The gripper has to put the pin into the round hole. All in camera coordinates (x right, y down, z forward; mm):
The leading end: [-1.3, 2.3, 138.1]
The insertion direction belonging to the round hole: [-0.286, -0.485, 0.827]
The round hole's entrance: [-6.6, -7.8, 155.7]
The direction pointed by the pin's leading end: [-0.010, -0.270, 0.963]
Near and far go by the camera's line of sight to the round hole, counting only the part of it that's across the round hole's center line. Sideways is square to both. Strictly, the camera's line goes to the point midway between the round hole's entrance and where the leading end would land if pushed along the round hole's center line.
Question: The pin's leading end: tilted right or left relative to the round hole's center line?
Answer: Right
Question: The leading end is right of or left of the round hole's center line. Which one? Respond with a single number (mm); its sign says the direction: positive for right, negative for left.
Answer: -0.6
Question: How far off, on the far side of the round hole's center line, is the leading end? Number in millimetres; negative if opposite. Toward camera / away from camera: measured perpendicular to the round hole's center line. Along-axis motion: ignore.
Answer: -0.5
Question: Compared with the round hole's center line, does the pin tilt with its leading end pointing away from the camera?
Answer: Yes
